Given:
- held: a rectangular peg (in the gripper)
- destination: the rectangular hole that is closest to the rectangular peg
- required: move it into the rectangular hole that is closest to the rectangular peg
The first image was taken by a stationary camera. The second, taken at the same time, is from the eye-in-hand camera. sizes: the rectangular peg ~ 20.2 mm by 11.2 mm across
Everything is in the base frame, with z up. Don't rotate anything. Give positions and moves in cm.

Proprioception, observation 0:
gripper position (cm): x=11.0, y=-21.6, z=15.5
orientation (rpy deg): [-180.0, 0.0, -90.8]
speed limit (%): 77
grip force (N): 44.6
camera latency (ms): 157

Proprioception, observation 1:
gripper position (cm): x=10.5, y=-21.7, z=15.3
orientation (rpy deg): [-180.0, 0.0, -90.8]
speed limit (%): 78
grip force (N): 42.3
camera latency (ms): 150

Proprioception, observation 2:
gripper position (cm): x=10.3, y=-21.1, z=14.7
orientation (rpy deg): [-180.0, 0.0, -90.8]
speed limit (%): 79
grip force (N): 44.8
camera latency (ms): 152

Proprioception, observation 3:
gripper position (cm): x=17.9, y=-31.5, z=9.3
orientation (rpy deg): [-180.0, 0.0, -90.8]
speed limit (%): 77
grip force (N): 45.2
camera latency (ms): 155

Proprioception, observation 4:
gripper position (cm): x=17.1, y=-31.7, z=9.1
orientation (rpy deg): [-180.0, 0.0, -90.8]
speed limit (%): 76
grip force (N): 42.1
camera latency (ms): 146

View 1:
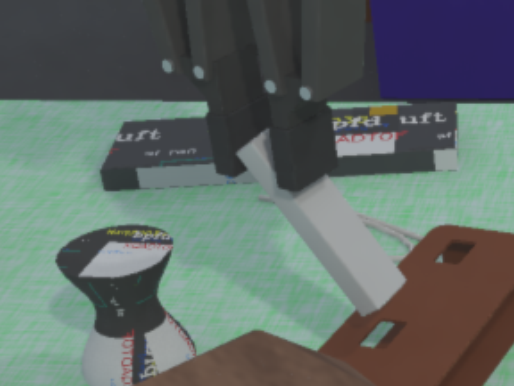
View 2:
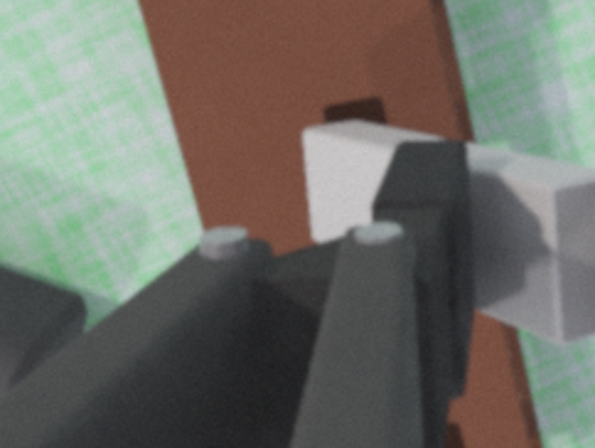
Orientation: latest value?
[-180.0, 0.0, -90.8]
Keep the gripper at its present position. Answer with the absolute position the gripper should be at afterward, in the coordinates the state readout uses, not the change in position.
x=17.1, y=-31.7, z=9.1
